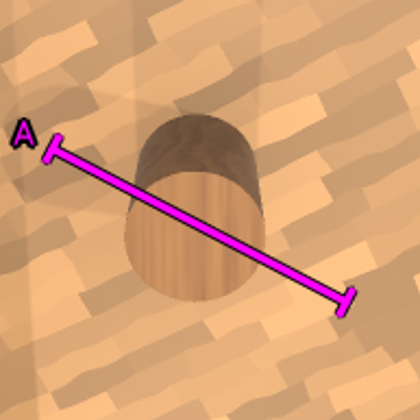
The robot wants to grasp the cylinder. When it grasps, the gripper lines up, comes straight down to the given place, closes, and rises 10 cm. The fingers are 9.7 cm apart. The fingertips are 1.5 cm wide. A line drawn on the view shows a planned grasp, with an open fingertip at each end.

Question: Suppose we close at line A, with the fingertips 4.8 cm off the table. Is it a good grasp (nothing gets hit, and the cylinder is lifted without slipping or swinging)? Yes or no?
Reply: Yes
